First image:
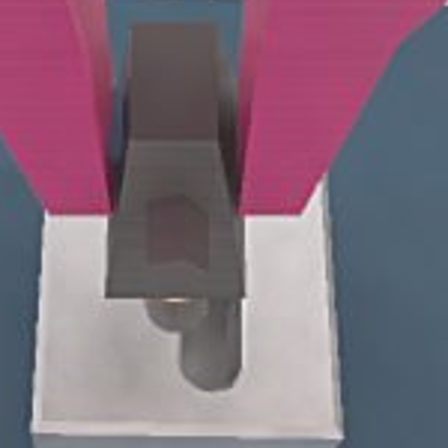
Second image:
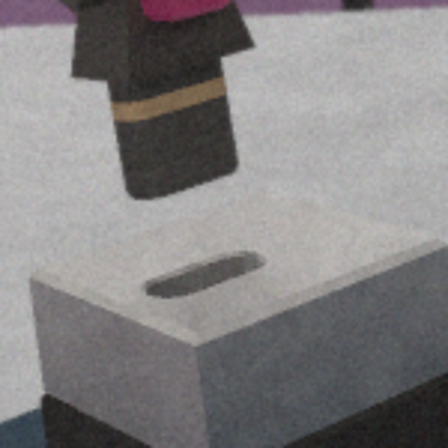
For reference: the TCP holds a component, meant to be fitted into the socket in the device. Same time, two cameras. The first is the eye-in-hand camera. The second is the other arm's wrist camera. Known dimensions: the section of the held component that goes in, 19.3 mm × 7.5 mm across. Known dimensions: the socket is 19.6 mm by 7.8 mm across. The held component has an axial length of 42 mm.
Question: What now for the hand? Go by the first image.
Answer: Swing the component's top 4° right, pivoting on its bottom. Move the component 5.7 mm right and 1.4 mm to the near side. Then slide it straight in.
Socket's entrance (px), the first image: [212, 314]
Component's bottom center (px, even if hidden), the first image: [177, 260]
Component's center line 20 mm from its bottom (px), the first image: [175, 187]
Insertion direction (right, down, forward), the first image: [-0.07, 0.45, 0.89]
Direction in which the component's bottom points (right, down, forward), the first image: [0.00, 0.45, 0.89]
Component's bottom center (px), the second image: [183, 182]
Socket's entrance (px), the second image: [204, 274]
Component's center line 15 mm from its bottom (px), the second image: [166, 82]
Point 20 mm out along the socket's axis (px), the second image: [187, 138]
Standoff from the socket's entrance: 11.8 mm
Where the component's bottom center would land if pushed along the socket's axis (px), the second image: [193, 260]
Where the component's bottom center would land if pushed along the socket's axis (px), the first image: [171, 294]
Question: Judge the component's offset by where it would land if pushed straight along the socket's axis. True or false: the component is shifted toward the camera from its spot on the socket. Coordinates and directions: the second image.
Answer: False
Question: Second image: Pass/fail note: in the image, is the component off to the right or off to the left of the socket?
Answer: Off to the left
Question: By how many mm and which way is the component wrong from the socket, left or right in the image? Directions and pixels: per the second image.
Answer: 1.3 mm left
